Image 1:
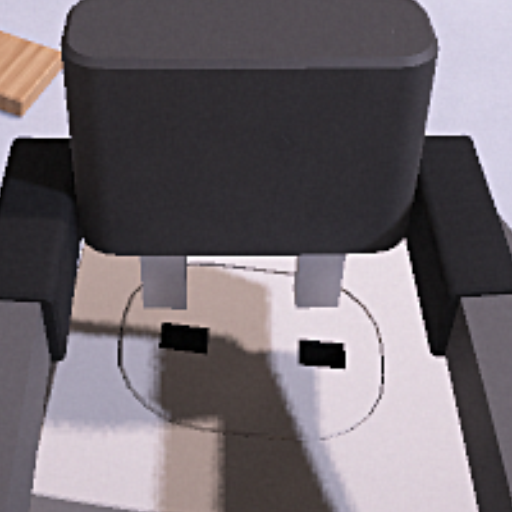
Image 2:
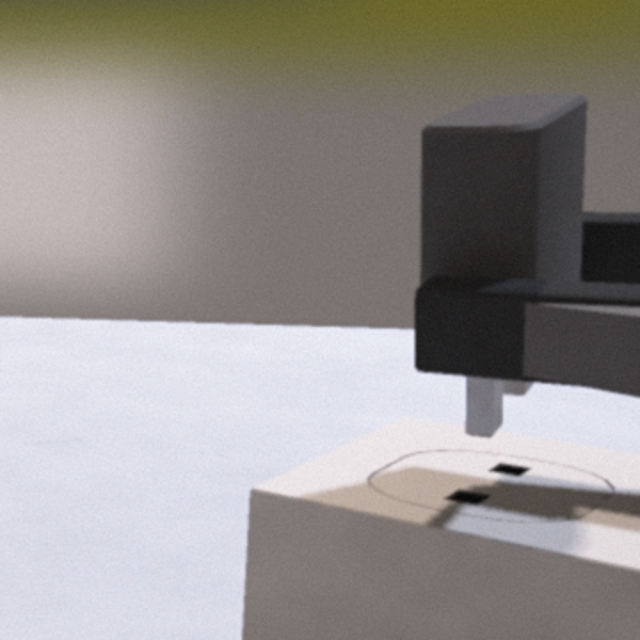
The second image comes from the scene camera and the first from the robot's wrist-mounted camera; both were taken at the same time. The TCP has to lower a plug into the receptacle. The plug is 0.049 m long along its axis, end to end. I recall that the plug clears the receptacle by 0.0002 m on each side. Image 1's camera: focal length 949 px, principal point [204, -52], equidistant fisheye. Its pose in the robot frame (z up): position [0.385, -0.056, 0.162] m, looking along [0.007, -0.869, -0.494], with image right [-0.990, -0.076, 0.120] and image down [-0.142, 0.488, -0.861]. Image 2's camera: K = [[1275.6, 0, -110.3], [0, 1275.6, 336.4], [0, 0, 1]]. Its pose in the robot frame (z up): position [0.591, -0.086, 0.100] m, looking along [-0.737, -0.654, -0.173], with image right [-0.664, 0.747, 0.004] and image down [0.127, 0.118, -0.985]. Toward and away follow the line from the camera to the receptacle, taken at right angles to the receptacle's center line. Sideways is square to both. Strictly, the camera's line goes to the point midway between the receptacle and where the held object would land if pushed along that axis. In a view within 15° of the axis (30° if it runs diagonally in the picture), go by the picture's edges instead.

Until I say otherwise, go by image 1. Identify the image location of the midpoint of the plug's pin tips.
[240, 301]

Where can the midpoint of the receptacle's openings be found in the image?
[253, 346]

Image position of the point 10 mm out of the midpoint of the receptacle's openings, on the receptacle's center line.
[263, 308]

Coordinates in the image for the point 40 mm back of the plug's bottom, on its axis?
[248, 83]

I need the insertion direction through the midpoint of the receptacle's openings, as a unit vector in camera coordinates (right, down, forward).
[-0.12, 0.86, 0.49]

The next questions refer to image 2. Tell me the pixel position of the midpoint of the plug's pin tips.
[500, 410]

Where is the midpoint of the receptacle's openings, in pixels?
[489, 482]

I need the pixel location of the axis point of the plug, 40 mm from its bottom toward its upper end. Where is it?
[506, 165]

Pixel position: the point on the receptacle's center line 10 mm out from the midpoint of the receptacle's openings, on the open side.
[494, 424]

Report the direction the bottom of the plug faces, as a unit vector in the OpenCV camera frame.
[0.09, 0.96, 0.25]

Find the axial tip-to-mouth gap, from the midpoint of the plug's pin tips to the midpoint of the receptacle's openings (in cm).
1.34 cm

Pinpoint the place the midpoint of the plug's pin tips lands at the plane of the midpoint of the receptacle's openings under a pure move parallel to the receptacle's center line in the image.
[493, 490]

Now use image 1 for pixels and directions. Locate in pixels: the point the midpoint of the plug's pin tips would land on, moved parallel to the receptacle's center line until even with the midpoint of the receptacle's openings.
[228, 353]

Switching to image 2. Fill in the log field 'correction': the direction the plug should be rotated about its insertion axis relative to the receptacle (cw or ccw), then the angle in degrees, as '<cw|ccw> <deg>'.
cw 4.3

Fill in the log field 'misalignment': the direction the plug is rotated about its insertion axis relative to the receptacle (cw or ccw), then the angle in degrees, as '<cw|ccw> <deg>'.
ccw 4.3

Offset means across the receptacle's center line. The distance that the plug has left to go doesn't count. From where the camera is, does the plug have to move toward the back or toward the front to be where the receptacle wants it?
back

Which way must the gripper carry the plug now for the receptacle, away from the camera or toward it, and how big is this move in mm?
Away from the camera, 4.3 mm.

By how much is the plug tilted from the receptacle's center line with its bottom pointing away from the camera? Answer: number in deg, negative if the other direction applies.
+6.4

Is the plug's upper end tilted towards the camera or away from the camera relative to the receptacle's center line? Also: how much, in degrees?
Towards, 6.4°

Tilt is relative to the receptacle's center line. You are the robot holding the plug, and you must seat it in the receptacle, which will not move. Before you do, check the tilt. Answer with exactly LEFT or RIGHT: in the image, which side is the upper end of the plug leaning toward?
LEFT
